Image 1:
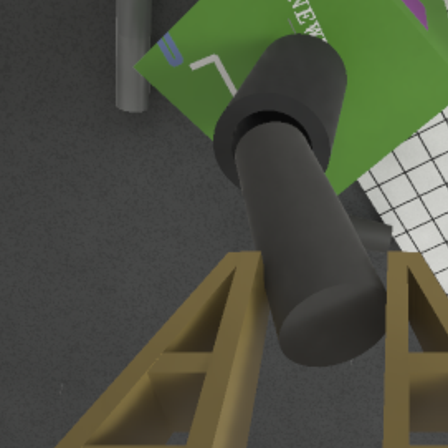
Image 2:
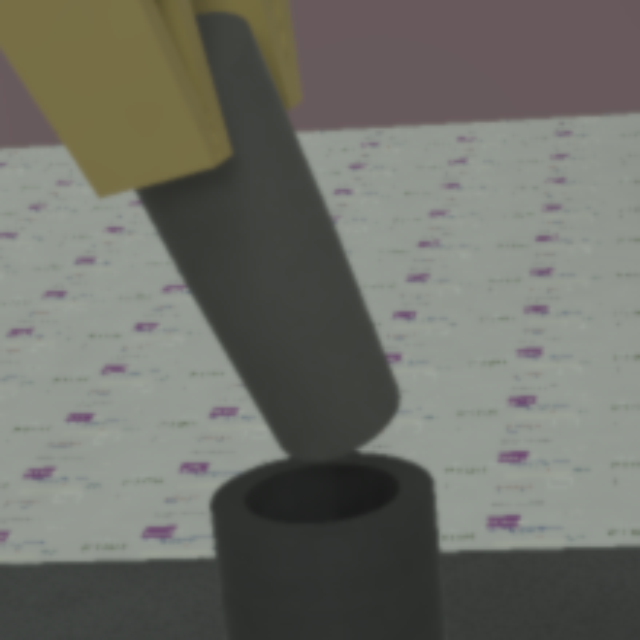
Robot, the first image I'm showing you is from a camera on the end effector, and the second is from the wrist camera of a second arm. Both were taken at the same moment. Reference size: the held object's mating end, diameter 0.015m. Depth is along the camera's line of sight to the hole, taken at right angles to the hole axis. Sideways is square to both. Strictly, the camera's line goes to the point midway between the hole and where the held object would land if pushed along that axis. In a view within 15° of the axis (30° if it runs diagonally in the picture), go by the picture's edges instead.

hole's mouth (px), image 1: (271, 148)
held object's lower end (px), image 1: (271, 153)
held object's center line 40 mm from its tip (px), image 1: (333, 316)
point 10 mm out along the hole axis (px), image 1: (262, 171)
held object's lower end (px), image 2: (338, 415)
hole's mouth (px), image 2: (322, 492)
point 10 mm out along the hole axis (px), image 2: (313, 398)
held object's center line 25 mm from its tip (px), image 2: (241, 214)
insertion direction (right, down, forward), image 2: [0.08, 0.97, 0.24]
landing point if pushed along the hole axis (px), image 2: (346, 500)
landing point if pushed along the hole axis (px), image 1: (279, 134)
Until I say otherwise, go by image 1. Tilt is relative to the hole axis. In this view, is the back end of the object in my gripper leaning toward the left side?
No
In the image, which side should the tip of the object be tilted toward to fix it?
Right
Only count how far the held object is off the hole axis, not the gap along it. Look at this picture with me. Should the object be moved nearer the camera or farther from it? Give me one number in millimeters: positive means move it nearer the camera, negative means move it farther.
-3 mm
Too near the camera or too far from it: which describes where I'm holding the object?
Too near the camera.
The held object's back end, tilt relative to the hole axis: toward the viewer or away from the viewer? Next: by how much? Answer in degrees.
away, 1°
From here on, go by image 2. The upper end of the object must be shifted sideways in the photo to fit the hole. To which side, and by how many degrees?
Right, 17°
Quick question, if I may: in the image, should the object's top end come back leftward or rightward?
It should come back 17° rightward.
